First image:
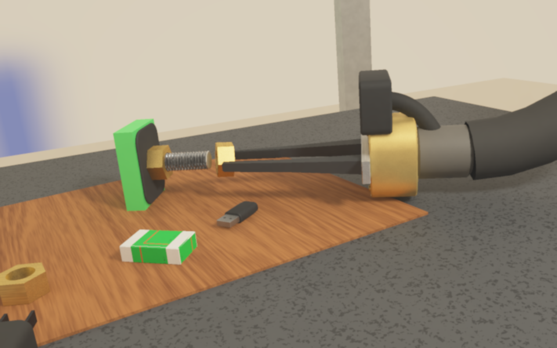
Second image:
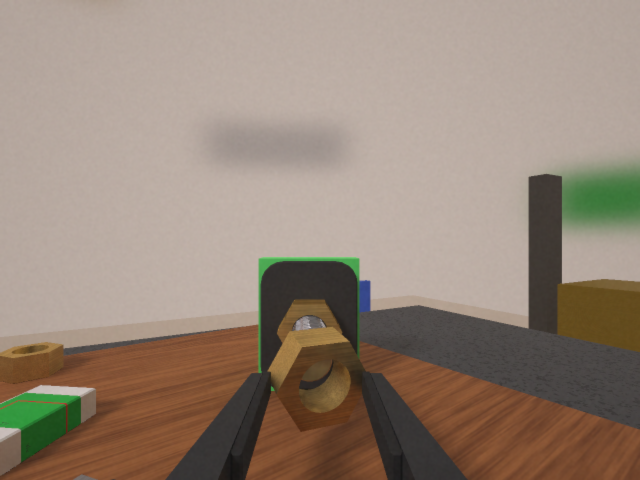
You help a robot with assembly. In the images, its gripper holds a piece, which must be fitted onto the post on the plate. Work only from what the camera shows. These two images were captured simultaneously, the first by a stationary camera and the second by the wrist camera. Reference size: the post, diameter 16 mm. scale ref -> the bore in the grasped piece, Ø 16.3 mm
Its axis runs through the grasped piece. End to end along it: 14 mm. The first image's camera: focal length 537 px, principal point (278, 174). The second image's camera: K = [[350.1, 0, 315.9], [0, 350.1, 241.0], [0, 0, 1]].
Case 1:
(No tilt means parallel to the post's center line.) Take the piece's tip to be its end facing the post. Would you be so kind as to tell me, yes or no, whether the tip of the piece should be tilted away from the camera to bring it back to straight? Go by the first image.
Yes

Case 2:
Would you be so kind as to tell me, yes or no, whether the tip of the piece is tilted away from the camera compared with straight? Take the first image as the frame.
No
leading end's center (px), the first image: (216, 159)
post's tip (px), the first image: (209, 160)
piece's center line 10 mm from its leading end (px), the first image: (228, 159)
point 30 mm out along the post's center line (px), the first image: (244, 158)
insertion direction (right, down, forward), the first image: [-0.99, 0.04, 0.14]
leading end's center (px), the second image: (310, 366)
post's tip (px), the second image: (310, 359)
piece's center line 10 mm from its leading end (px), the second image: (321, 380)
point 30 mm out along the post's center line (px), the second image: (311, 398)
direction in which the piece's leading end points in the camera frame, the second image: [-0.34, -0.10, 0.94]
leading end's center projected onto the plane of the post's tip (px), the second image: (310, 360)
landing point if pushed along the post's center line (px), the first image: (209, 160)

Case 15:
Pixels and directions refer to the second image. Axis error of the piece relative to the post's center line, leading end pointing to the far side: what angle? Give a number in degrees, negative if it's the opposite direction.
-6.6

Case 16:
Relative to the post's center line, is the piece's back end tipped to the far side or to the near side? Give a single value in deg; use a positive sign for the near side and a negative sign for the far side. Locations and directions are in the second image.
-6.6
